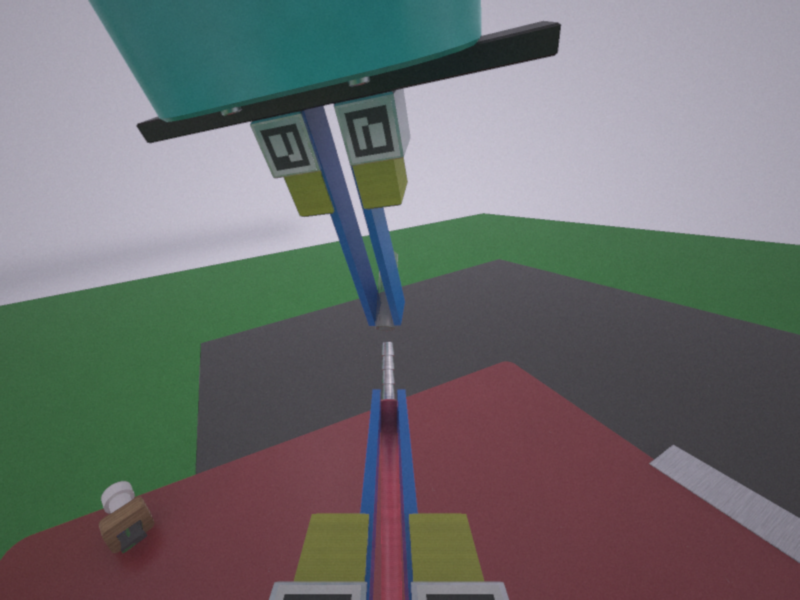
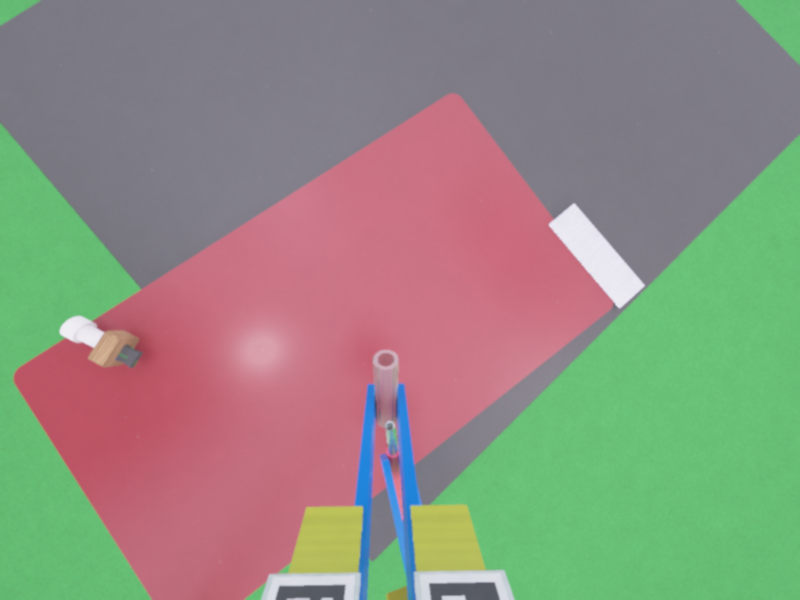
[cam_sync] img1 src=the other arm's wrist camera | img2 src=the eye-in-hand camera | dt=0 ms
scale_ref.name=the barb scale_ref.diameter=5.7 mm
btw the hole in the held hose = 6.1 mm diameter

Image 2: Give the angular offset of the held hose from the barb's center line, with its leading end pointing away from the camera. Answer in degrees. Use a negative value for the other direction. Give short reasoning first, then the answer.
If it were straight, the held hose would be seen about 28° from end-on
It's seen about 30° from end-on
Its back end leans 30 - 28 = 2° further from the camera, so its leading end points nearer to the camera
So: -2
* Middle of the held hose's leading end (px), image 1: (384, 328)
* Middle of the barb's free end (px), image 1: (387, 343)
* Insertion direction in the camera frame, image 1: [0.02, 0.93, -0.37]
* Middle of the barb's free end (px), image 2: (389, 425)
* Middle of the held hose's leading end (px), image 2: (386, 418)
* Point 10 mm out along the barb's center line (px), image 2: (388, 414)
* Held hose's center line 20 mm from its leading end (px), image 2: (386, 391)
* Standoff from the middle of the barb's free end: 6.9 mm
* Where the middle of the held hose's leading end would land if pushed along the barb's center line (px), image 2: (387, 426)
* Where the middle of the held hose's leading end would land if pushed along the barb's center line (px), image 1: (385, 343)

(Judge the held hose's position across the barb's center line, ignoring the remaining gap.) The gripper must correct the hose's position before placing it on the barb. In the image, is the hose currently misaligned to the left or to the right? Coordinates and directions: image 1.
To the left

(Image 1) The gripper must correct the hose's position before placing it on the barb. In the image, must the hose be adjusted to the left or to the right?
To the right
